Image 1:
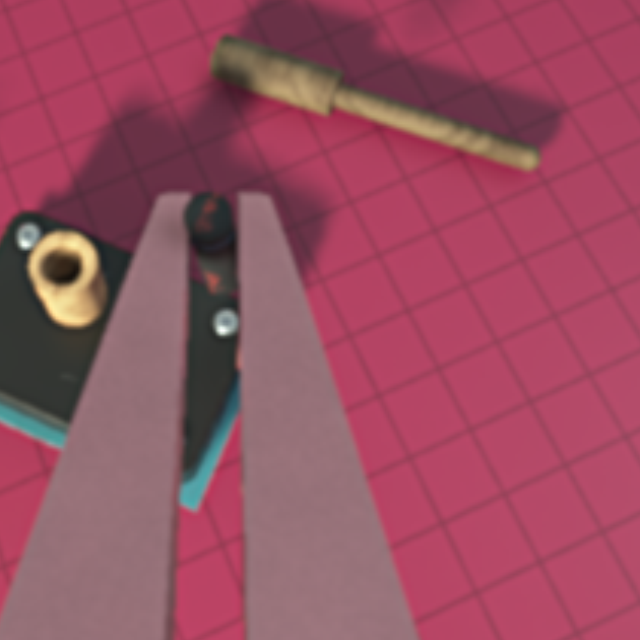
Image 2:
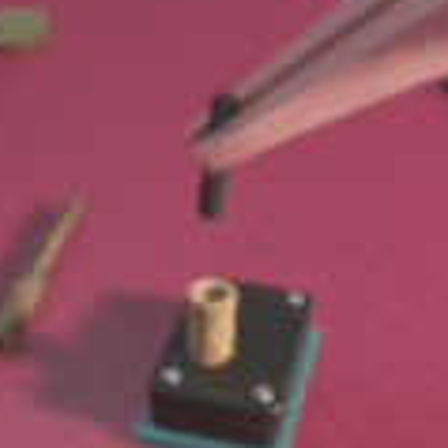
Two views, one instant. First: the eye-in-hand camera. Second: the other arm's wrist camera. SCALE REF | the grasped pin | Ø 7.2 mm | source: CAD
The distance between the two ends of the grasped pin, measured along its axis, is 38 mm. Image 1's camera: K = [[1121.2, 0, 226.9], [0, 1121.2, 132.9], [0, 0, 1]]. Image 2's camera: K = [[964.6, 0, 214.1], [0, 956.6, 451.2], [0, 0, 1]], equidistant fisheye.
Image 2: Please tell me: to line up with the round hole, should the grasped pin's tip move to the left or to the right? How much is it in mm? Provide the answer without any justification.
1.5 mm right
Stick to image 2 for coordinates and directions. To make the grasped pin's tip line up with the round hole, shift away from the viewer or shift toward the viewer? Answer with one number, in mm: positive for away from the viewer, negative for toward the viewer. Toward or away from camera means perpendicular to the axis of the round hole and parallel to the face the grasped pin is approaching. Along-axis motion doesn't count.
-29.2
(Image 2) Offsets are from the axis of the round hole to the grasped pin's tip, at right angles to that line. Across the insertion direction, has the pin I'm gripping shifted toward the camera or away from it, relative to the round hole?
It has shifted away from the camera.
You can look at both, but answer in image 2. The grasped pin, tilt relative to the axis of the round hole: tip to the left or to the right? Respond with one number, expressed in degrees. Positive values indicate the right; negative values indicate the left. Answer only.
-5
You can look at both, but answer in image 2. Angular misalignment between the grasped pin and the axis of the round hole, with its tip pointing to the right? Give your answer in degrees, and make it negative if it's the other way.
-5
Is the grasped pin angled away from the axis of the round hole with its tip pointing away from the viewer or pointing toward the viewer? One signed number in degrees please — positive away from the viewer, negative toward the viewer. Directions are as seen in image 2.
3
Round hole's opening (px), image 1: (62, 263)
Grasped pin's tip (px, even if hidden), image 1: (225, 275)
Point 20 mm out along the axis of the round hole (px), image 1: (46, 226)
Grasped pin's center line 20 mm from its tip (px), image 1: (216, 246)
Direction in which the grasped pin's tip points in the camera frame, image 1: [0.06, 0.35, 0.94]
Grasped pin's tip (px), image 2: (209, 215)
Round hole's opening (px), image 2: (212, 291)
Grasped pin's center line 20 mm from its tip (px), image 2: (217, 155)
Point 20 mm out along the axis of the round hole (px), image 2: (214, 227)
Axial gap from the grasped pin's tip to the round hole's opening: 5.2 mm
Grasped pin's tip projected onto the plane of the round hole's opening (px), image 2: (208, 230)
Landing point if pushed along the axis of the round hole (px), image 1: (225, 284)
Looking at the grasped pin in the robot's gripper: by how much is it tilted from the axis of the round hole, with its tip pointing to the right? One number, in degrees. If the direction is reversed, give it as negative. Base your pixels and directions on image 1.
4
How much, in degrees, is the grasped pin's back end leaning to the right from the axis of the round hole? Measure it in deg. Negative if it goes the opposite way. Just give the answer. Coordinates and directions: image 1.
-4
